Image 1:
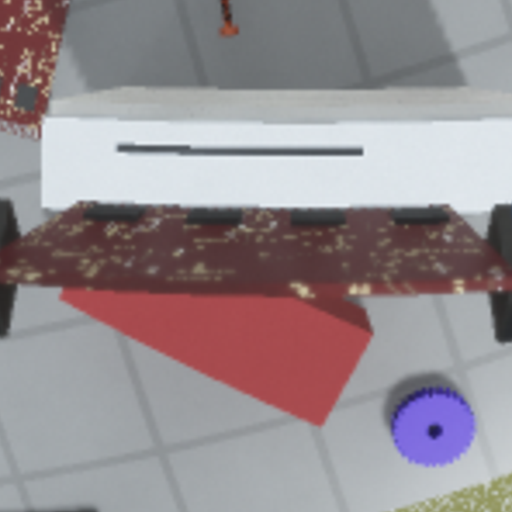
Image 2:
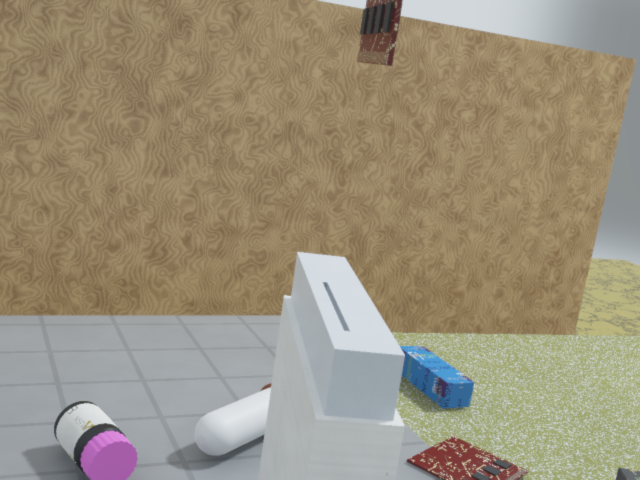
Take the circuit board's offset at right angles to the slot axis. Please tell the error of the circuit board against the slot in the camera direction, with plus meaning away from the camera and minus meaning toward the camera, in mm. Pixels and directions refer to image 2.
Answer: +7.6 mm
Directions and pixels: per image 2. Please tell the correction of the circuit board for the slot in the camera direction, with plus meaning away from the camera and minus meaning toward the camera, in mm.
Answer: -7.6 mm
